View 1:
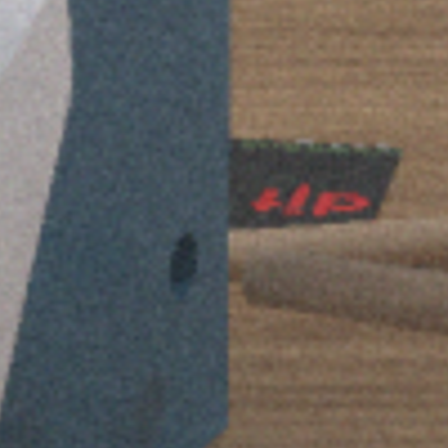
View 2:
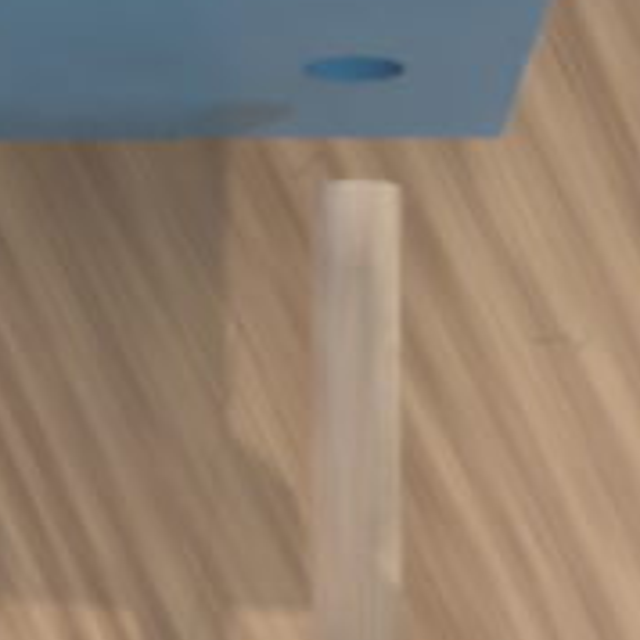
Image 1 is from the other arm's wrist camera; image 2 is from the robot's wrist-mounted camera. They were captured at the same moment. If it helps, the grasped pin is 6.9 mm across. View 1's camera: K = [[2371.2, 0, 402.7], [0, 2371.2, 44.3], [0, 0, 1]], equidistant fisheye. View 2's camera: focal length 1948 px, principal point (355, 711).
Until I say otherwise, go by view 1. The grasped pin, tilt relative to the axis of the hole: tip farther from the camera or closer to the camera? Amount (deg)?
0°

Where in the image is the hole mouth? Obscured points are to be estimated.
(183, 265)

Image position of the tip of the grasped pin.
(254, 275)

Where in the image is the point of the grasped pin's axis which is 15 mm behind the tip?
(377, 293)

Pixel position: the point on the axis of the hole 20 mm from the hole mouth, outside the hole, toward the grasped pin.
(344, 290)

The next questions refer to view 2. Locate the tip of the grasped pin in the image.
(355, 188)

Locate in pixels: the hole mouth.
(353, 69)

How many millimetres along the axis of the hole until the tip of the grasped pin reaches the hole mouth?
8.8 mm

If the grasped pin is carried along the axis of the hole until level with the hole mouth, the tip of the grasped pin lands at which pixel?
(355, 69)

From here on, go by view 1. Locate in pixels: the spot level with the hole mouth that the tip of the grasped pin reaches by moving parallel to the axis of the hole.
(184, 264)

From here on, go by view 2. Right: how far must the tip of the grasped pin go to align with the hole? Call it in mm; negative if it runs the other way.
-0.2
